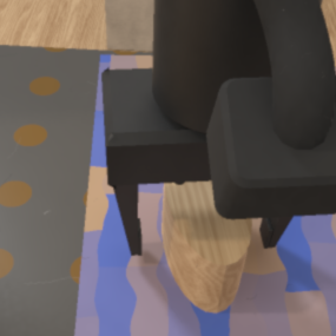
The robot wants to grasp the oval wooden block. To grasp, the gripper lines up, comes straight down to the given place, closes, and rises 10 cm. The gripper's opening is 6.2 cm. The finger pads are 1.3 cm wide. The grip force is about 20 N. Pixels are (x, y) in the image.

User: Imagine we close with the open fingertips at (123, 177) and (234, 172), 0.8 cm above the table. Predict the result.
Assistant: It slips out as the fingers close.
